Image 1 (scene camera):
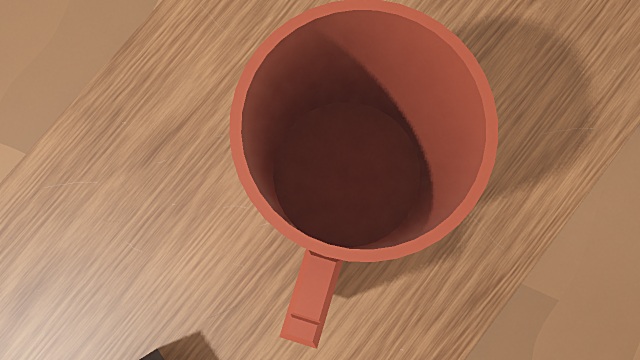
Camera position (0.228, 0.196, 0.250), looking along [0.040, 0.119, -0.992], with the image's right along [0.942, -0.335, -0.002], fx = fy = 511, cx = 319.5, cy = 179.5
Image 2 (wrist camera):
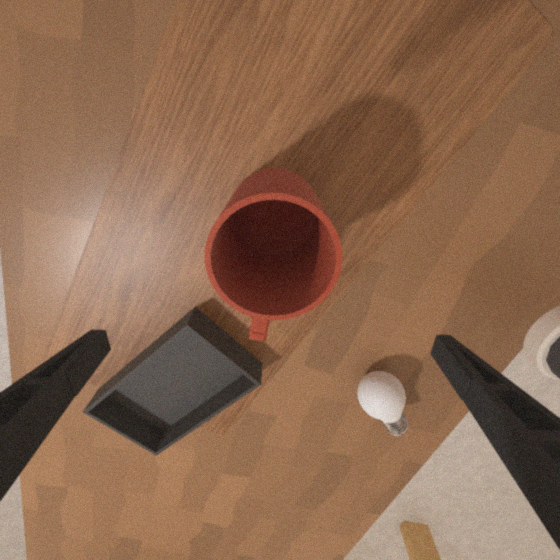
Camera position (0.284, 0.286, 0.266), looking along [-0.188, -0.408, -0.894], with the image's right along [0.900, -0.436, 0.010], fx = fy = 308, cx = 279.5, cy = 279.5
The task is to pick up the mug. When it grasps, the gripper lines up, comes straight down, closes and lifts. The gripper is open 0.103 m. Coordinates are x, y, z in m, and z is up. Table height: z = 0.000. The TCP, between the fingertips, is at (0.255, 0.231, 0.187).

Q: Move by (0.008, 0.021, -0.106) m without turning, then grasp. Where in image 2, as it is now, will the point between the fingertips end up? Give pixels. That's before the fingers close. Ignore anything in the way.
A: (270, 198)

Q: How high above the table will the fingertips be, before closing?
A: 0.081 m

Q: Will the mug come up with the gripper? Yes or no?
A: No

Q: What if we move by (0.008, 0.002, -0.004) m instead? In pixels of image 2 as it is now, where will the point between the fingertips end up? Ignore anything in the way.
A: (293, 321)

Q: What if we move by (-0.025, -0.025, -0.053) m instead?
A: (251, 330)
